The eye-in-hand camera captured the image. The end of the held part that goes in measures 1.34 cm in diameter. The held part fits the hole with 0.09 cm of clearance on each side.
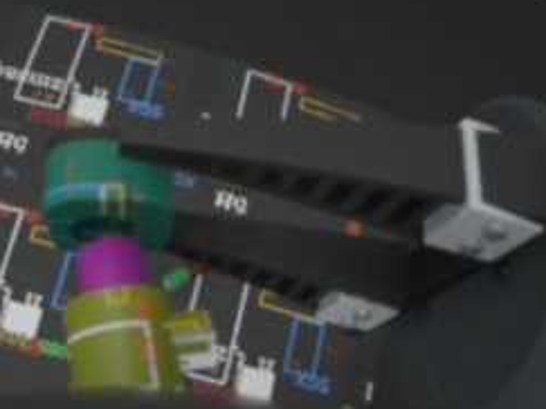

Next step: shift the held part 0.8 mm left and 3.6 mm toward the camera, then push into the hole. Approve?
Not yet. Swing the held part's back end 8° left, pivoting on its tip. Then make that move, and slide it straight in.

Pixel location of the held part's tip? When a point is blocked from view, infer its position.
[108, 250]

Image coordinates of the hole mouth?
[105, 231]

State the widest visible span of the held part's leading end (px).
61

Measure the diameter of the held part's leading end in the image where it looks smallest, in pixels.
23

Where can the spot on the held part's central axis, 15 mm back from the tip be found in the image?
[118, 319]

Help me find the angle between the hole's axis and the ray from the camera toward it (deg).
67

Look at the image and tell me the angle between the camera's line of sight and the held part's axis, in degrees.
68

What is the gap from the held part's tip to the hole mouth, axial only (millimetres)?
2.7

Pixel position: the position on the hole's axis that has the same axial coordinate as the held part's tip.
[105, 243]
